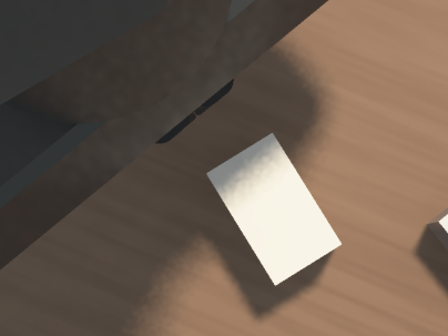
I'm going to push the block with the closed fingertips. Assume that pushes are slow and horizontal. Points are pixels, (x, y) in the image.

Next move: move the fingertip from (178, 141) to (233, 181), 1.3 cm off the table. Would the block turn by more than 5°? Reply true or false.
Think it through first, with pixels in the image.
In the image, it goes mostly right.
The center of mass is at (275, 211).
The push's line passes through the center of mass.
Pushing right, through the center of mass, slides it with almost no turn.
Answer: false
